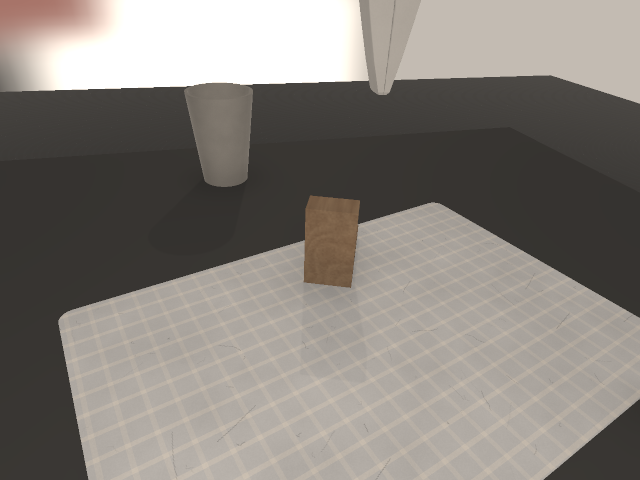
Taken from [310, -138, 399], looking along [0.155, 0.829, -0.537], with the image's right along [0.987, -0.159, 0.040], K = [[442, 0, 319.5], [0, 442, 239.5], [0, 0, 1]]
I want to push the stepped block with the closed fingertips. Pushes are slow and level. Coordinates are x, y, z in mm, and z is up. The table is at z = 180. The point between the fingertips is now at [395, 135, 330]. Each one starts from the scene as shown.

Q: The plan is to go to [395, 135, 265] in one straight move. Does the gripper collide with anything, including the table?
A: No

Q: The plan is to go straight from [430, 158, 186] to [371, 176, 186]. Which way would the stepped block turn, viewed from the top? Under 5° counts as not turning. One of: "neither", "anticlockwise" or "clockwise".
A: anticlockwise

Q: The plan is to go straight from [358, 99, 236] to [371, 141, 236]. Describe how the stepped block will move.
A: It slides along with almost no turn.

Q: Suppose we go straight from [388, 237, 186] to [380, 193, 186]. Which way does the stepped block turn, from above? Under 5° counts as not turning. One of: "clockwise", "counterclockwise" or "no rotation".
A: no rotation

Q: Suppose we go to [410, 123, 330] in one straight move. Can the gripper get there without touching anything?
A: Yes
